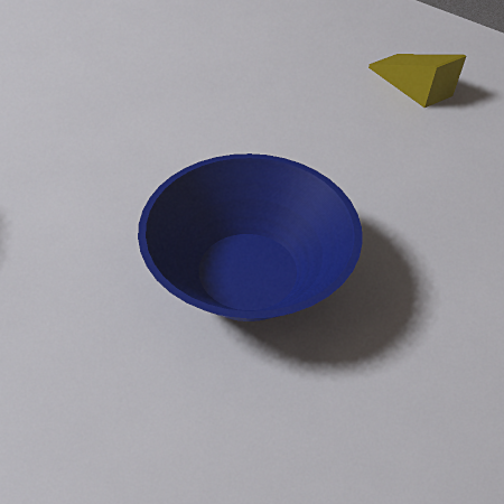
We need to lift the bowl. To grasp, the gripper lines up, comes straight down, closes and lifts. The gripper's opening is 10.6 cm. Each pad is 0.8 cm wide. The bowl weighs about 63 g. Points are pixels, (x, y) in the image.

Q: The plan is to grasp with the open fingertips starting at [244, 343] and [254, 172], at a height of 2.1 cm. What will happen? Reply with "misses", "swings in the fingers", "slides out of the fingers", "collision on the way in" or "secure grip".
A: secure grip
